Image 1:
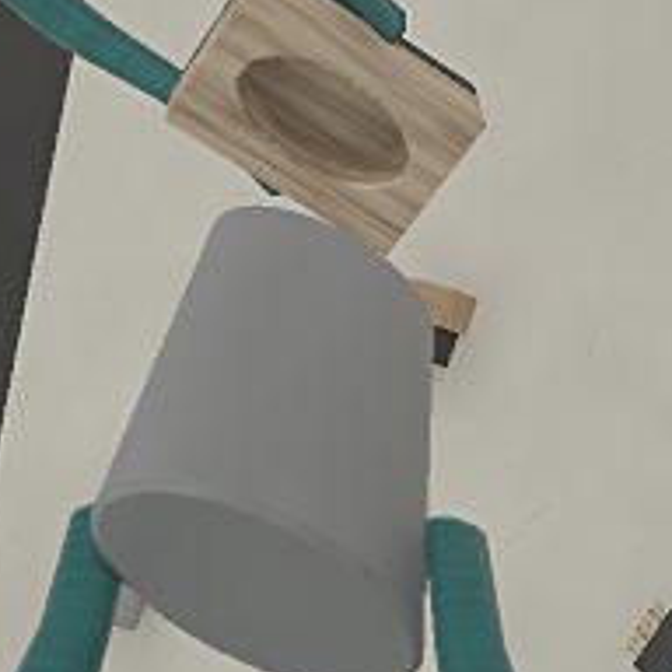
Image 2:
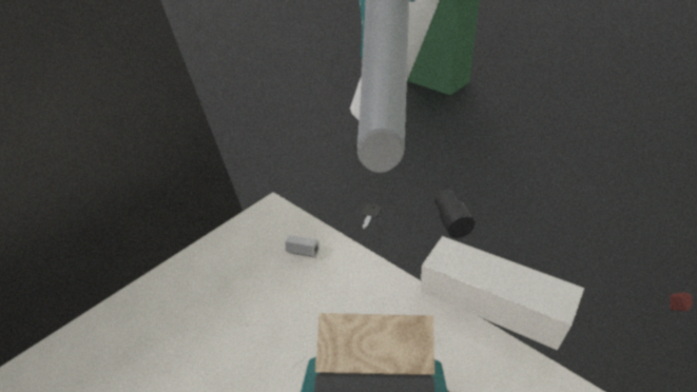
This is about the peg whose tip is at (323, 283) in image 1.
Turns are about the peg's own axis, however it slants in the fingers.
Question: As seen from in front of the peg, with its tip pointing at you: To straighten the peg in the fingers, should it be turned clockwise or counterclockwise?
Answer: clockwise

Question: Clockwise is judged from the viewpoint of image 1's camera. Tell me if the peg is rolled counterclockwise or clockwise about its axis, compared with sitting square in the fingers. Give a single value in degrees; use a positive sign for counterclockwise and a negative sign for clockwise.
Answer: -28

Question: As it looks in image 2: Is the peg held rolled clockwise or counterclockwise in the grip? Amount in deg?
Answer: 28 degrees counterclockwise

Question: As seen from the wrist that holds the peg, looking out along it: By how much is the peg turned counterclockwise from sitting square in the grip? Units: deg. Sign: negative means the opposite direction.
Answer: -28
